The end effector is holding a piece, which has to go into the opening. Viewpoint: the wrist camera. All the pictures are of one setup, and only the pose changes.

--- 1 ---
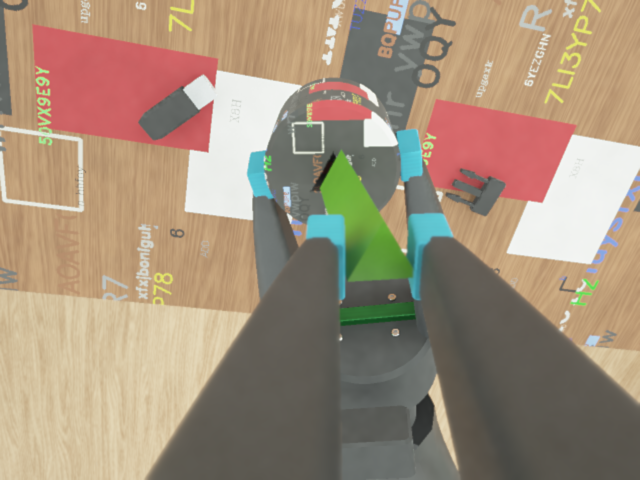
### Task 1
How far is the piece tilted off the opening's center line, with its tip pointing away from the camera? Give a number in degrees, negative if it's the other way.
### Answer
8

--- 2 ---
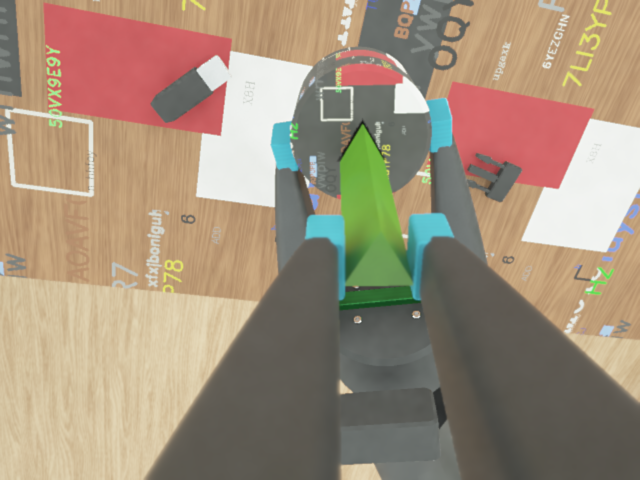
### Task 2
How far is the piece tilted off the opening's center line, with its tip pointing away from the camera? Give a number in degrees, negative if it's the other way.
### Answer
0

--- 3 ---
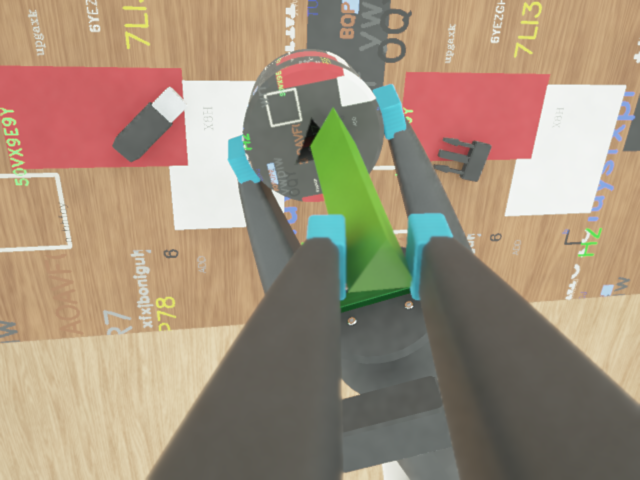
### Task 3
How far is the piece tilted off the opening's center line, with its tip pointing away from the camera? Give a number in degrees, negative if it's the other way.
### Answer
-8

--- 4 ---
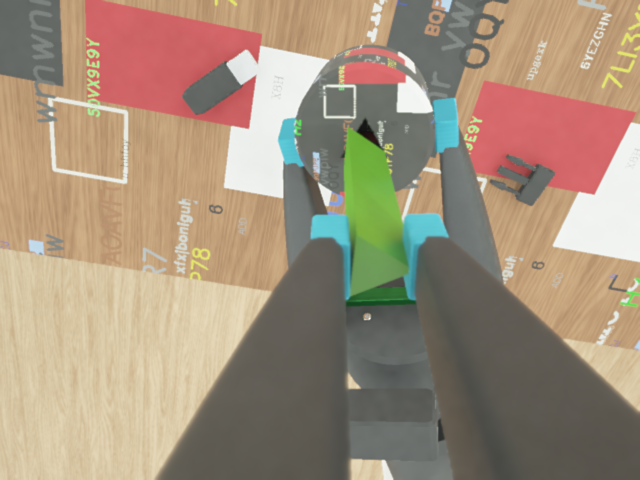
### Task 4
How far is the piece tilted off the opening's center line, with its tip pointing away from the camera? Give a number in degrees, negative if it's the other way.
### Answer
1

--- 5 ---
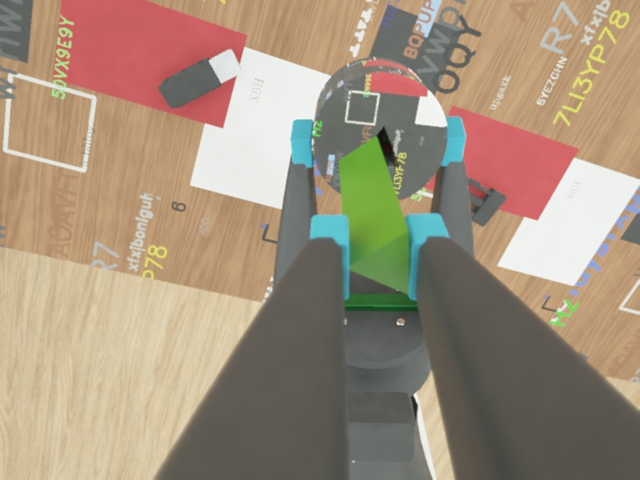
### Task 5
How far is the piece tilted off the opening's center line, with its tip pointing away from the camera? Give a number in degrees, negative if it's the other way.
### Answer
1
